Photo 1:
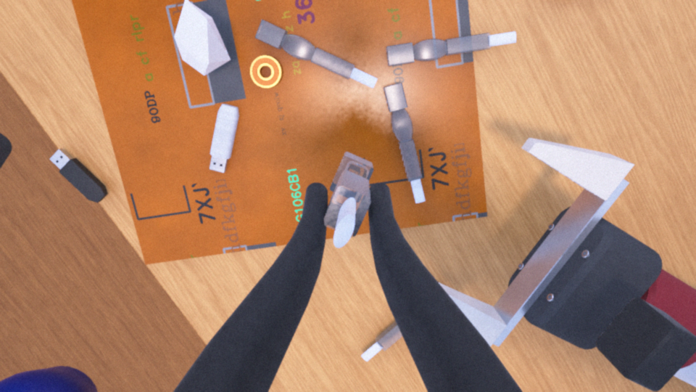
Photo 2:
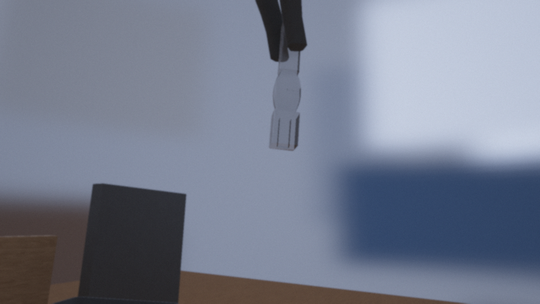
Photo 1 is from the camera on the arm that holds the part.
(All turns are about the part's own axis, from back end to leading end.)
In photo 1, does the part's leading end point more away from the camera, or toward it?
away

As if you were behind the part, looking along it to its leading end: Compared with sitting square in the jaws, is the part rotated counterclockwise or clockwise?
clockwise
